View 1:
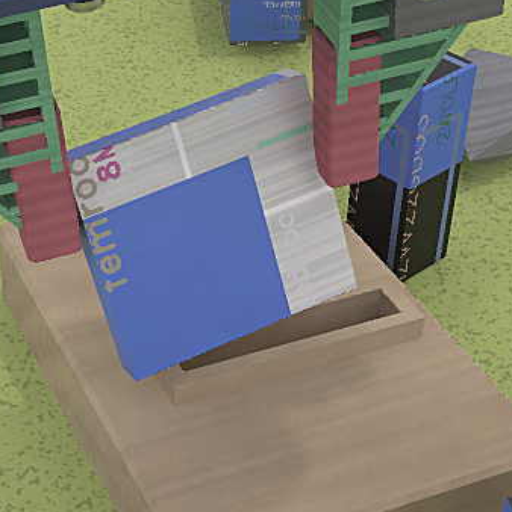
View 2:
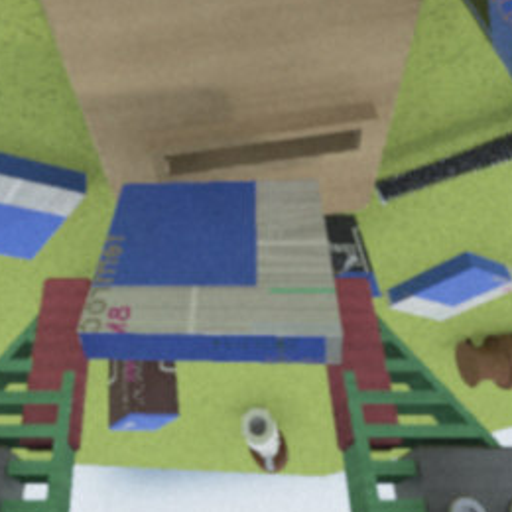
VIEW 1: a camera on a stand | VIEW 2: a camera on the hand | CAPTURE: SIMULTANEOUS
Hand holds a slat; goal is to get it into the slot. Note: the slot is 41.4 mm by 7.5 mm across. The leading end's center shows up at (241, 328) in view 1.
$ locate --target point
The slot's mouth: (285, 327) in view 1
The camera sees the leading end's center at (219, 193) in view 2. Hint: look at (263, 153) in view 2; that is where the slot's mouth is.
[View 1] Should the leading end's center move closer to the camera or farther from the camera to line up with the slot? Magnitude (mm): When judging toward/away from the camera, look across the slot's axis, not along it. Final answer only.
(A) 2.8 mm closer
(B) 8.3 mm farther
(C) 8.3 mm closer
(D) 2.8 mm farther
B

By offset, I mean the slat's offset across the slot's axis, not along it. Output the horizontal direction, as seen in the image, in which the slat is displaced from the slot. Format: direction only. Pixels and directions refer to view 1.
left

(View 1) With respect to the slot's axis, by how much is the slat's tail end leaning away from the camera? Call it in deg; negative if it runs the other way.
14

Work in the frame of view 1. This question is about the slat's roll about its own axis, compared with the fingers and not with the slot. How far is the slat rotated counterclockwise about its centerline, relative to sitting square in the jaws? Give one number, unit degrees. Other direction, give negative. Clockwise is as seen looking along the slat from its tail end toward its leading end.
6

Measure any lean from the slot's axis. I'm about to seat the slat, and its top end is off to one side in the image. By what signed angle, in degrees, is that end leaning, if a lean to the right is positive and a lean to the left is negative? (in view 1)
-17°
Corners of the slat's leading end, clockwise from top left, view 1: (122, 369), (338, 277), (357, 288), (136, 382)
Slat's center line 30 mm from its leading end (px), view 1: (192, 159)
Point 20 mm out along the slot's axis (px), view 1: (292, 232)
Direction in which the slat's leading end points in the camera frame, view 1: [0.27, 0.87, 0.40]
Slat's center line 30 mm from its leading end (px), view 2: (210, 309)
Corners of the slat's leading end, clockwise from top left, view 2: (123, 183), (317, 178), (317, 204), (128, 208)
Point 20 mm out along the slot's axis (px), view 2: (283, 238)
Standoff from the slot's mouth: 6.0 mm
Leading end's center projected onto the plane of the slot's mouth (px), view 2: (215, 170)
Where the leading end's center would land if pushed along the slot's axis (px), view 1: (239, 356)

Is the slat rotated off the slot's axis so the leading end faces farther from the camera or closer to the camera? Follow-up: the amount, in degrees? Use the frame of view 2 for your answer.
Farther, 21 deg

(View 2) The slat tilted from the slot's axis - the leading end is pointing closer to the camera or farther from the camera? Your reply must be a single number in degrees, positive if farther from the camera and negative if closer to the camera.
21

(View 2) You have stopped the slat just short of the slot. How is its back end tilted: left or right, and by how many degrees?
Left, 7°

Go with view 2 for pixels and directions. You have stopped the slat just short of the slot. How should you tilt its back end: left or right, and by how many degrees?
Right, 7°
